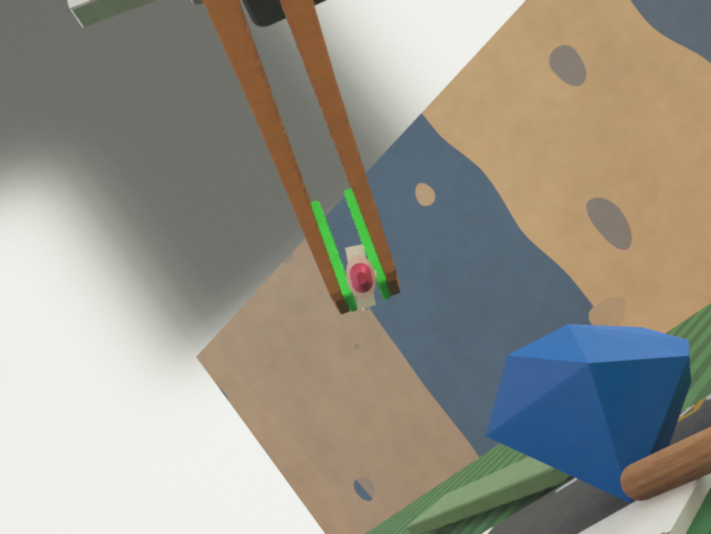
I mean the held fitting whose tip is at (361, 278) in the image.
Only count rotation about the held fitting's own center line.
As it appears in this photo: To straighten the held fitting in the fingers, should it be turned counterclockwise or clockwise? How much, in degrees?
9° counterclockwise
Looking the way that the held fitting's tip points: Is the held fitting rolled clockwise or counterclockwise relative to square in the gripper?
Counterclockwise
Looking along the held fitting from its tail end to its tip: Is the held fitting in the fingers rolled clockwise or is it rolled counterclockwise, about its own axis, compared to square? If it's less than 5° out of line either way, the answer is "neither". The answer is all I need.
Counterclockwise
